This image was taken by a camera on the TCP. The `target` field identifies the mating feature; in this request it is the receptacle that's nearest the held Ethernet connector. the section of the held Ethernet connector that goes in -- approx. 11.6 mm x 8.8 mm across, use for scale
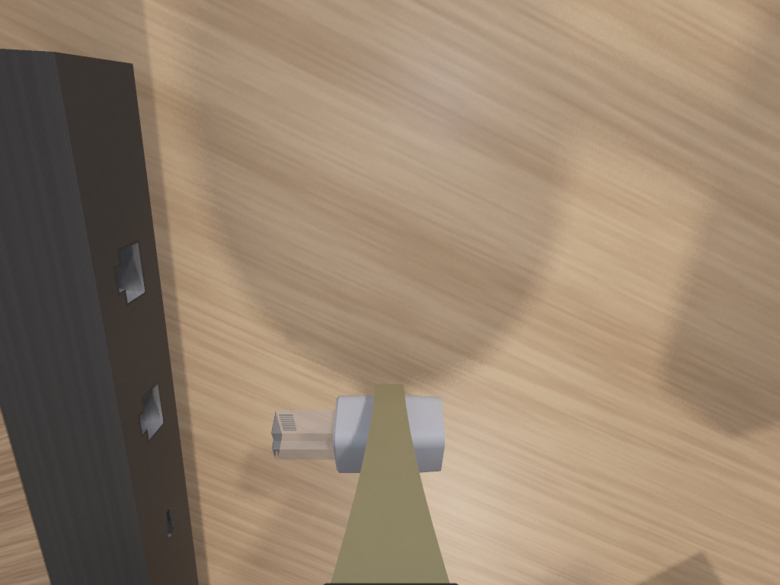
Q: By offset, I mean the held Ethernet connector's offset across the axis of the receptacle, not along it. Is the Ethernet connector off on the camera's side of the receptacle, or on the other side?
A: the other side
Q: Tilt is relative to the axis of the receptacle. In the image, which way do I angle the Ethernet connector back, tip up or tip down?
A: Tip up
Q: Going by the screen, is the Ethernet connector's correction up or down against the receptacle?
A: The correction is up on the screen.
